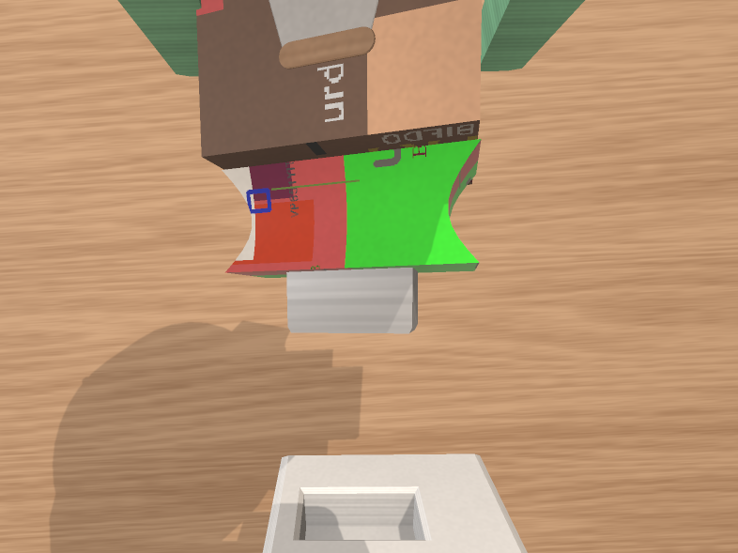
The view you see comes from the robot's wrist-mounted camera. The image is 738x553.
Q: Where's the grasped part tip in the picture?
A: [354, 331]

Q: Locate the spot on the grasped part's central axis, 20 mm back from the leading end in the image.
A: [352, 181]

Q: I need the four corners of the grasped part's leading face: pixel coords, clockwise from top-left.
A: [291, 332], [308, 329], [414, 330], [409, 333]

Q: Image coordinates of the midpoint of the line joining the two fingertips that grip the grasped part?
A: [348, 61]

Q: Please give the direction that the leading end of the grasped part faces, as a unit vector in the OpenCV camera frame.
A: [0.01, 1.00, 0.08]

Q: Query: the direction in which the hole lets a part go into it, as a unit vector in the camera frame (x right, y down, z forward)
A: [0.04, 0.93, 0.37]

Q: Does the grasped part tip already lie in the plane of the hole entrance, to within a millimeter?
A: no

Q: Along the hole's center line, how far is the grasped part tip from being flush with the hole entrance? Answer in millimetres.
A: 29.8 mm

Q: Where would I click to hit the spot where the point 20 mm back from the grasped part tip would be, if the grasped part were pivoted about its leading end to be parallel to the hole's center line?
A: [352, 174]

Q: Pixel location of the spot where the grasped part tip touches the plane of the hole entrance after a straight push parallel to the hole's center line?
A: [356, 503]

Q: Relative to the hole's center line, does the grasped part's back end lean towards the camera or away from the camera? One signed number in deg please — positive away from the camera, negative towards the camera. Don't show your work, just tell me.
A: +16.9

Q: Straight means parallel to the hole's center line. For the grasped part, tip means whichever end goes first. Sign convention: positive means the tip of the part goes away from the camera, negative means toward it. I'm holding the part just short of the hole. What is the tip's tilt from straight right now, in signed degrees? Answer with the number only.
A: -16.9

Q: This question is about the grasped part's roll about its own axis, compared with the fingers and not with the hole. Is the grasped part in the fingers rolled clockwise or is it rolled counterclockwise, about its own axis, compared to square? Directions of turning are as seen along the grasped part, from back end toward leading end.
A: clockwise

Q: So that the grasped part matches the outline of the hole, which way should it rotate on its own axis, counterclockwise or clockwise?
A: counterclockwise

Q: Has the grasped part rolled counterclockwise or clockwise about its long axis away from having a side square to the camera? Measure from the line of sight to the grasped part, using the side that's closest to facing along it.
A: clockwise

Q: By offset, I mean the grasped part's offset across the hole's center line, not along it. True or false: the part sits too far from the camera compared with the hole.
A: True

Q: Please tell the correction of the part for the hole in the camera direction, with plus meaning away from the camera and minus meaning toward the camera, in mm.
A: -1.7 mm
